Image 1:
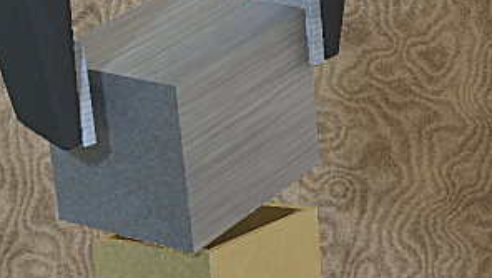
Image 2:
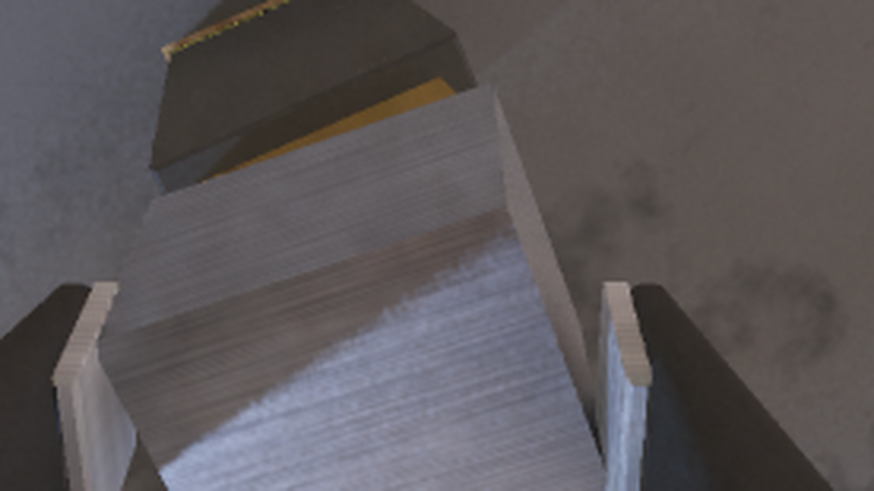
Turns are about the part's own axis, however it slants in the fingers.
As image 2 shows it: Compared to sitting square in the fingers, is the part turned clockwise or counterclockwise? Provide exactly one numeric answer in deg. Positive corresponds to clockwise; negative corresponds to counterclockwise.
-20
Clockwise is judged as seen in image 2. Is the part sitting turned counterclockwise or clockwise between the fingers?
Counterclockwise
